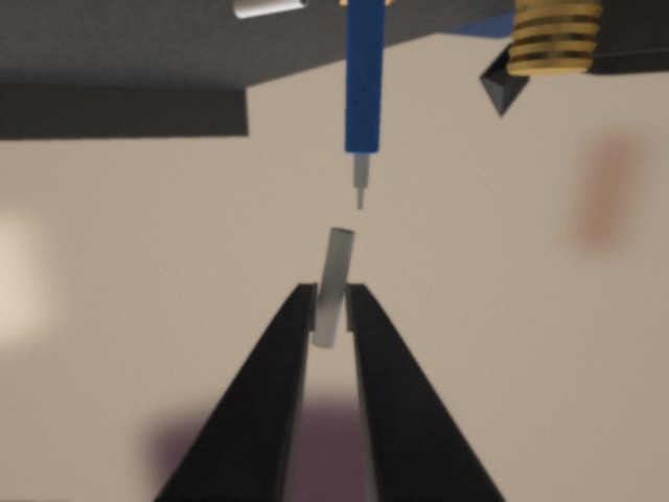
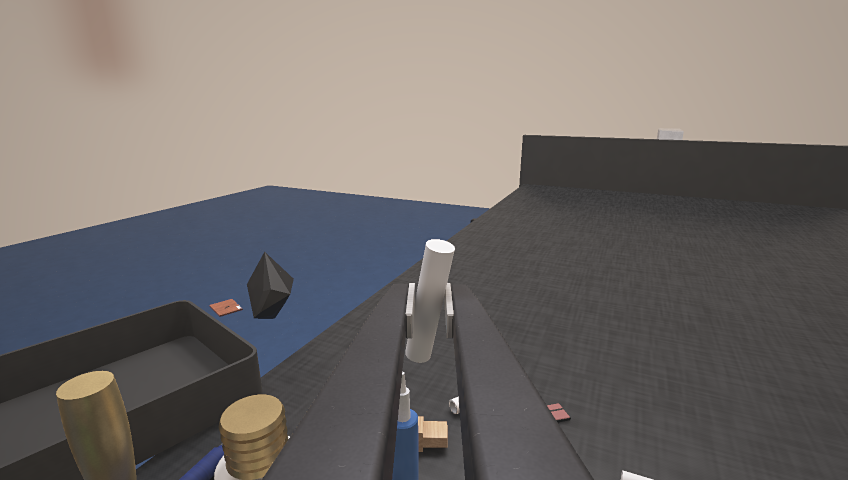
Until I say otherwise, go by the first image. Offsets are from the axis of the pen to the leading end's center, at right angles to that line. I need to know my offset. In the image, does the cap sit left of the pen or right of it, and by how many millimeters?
Left of it, 7 mm
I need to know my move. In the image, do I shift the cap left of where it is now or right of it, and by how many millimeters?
Right of it, 7 mm
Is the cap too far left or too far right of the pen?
left
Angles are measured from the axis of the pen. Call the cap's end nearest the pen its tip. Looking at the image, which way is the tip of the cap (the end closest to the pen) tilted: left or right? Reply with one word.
right
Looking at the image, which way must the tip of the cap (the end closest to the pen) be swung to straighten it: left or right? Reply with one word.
left
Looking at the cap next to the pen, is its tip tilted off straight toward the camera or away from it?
Its tip is tilted off away from the camera.
